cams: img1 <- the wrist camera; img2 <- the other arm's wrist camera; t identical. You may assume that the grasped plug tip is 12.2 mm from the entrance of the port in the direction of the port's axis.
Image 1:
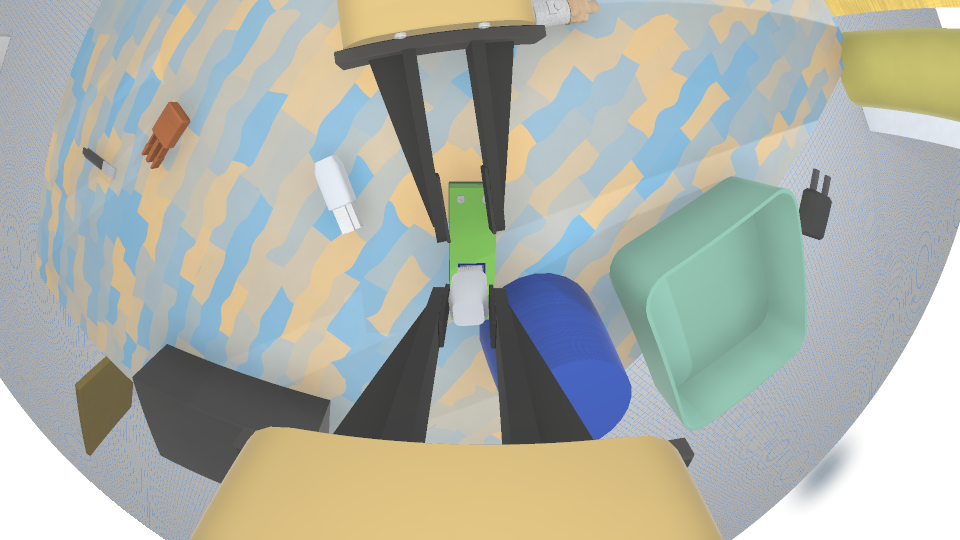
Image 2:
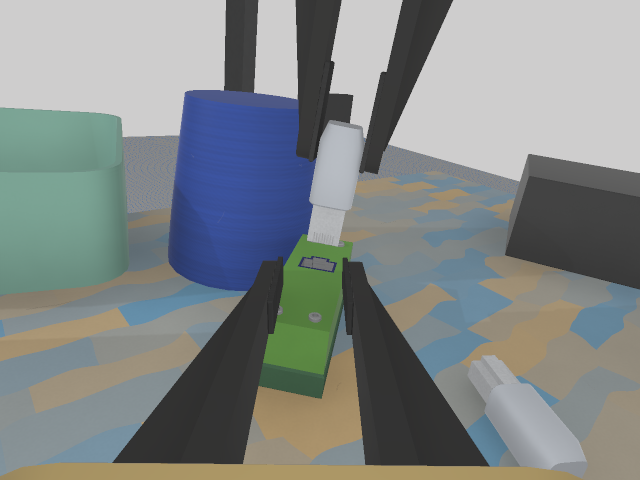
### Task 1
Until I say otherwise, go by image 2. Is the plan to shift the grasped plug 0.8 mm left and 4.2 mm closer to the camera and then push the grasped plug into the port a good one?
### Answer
No. That move goes the wrong way. Tilt the grasped plug's back end 4° left, pivoting on its tip. Roll it 6° clockwise, as seen from its back end. Shift the grasped plug 0.8 mm left and 4.2 mm farther from the camera. Then guide it straight in.
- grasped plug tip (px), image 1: x=470, y=272
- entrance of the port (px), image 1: x=471, y=271
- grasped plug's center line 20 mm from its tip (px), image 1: x=469, y=289
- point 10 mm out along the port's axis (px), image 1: x=472, y=278
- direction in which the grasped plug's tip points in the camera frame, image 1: [-0.01, -0.35, 0.94]
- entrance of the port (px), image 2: x=317, y=264
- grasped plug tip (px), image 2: x=322, y=240
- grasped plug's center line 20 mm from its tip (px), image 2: x=332, y=189
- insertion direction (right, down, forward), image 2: [-0.11, 0.91, 0.39]
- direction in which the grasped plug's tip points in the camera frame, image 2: [-0.18, 0.90, 0.39]
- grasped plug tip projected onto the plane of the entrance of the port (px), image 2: x=319, y=269
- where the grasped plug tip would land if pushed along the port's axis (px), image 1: x=469, y=264
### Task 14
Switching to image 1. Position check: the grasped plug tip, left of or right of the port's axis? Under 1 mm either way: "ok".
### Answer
ok
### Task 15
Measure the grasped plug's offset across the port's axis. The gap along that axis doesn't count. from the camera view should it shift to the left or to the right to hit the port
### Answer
to the right
